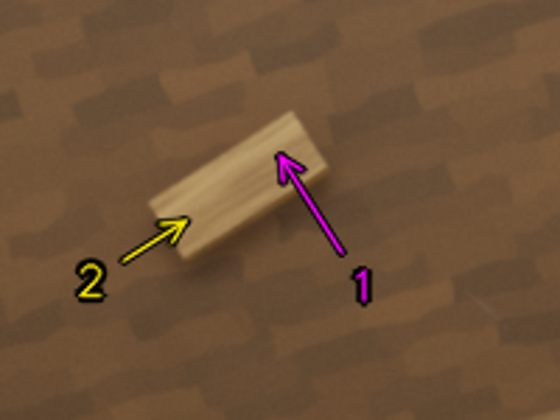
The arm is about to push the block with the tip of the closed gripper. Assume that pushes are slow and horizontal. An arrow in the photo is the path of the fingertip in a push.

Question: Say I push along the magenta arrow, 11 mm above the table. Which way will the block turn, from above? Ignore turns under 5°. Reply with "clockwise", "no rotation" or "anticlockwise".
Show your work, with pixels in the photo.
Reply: The push goes from (342, 253) to (280, 157).
In the photo, it goes mostly up.
The center of mass is at (240, 186).
The push's line passes right of the center of mass.
Pushing up, right of the center of mass, turns it counterclockwise.
Answer: anticlockwise
